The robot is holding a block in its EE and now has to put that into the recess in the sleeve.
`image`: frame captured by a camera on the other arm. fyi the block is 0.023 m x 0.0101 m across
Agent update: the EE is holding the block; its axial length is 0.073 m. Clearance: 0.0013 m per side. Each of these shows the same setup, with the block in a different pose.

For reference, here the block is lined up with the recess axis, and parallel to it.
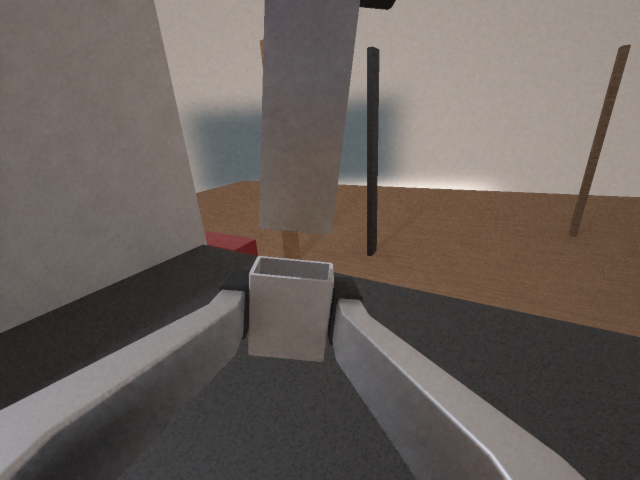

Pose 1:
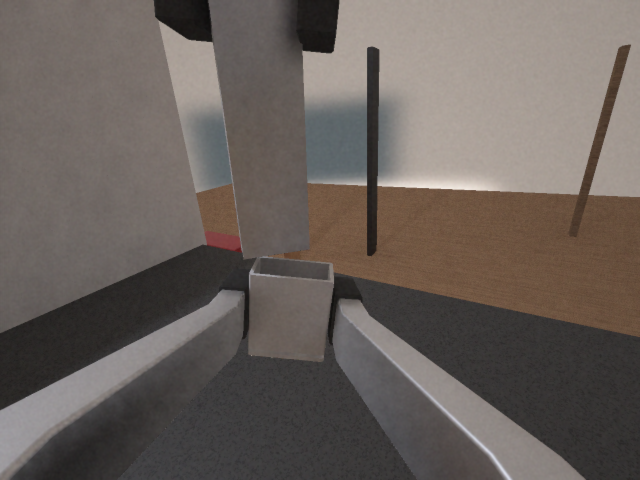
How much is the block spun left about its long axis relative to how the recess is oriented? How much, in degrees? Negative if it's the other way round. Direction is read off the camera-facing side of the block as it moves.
-19.2

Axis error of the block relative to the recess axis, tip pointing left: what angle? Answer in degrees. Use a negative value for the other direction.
-7.0

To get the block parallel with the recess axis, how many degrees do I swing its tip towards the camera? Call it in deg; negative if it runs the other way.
1.5

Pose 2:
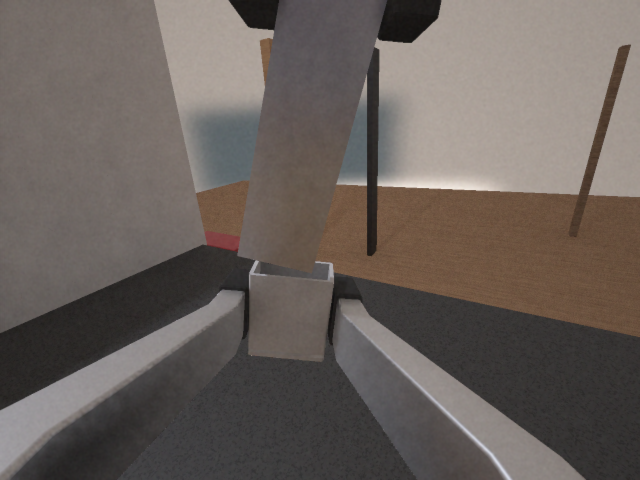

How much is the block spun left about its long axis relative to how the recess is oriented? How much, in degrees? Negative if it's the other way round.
0.0

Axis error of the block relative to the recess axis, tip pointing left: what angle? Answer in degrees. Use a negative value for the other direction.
8.6

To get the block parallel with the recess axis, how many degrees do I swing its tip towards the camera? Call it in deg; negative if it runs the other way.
1.1
